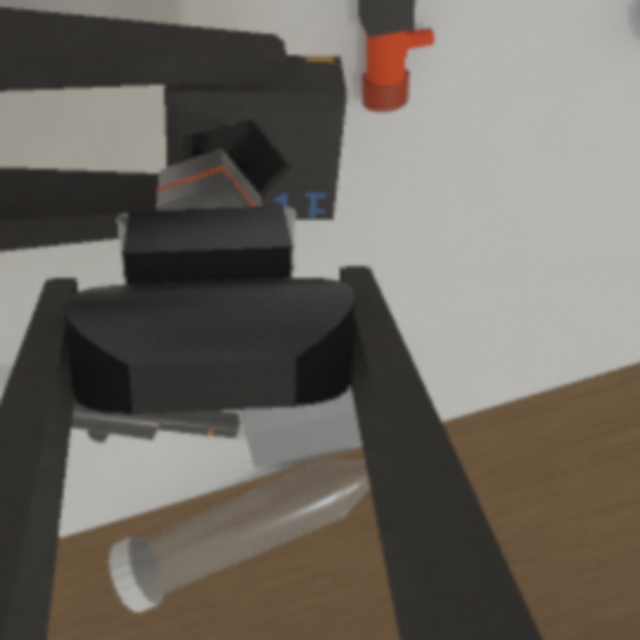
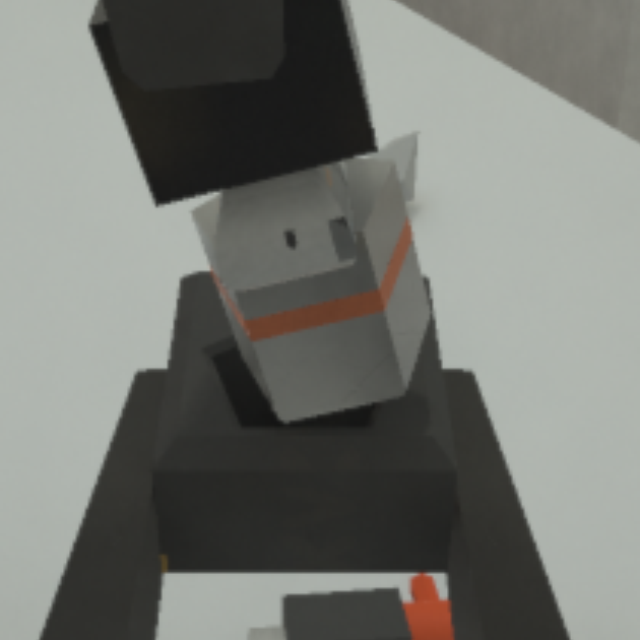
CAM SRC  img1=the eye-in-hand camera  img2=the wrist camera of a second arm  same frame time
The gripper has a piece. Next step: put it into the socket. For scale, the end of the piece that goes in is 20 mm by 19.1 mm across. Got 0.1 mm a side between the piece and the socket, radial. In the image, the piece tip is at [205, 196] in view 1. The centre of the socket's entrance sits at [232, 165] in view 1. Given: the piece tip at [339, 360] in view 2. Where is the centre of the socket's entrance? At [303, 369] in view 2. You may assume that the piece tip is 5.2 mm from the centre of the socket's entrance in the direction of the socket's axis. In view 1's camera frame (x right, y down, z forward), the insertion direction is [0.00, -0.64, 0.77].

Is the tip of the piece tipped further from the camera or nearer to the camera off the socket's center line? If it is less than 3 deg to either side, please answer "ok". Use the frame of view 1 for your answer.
Further

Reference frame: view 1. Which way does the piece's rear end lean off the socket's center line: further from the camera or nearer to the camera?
Nearer

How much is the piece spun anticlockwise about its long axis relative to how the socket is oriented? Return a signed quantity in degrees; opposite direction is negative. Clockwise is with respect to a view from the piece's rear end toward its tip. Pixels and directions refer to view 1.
2

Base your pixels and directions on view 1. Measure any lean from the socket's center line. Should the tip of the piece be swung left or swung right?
It should be swung right.

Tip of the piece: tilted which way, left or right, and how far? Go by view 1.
2° to the left

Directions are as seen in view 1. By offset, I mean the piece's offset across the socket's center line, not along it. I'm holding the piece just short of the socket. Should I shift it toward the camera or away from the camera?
I should shift it toward the camera.
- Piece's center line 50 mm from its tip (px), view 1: [210, 327]
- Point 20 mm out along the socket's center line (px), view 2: [303, 207]
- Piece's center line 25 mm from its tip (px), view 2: [273, 140]
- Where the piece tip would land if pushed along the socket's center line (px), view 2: [338, 399]
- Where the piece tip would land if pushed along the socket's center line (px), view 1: [206, 180]
